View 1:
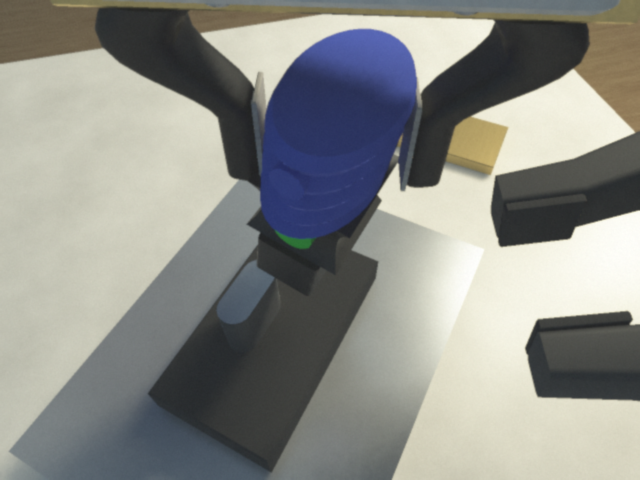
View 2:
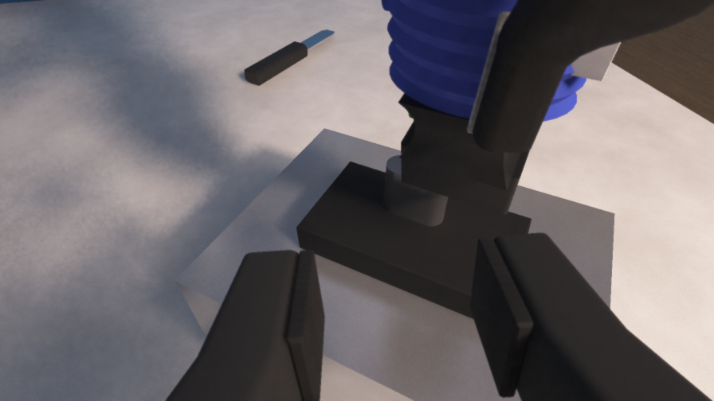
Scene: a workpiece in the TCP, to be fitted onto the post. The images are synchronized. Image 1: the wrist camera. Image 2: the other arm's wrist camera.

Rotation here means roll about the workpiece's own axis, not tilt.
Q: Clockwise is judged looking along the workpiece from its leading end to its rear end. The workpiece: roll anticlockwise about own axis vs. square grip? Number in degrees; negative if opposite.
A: 27
